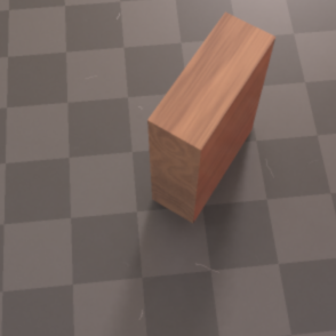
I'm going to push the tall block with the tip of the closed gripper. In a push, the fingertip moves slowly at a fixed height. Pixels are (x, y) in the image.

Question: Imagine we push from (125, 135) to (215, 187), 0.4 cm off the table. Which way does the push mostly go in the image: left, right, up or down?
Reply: right

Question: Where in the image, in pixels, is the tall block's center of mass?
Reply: (208, 125)

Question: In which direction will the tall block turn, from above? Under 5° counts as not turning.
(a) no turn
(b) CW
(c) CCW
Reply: c
